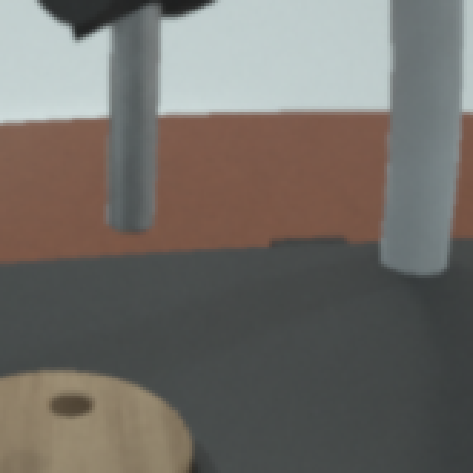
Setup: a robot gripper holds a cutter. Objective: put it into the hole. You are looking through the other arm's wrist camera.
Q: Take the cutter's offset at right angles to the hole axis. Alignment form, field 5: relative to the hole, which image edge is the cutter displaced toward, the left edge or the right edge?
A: Right edge

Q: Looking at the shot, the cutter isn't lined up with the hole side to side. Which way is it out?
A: Right

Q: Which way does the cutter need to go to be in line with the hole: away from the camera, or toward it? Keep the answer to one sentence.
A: It needs to go away from the camera.

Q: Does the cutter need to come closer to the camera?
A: No.

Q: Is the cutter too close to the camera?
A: Yes.
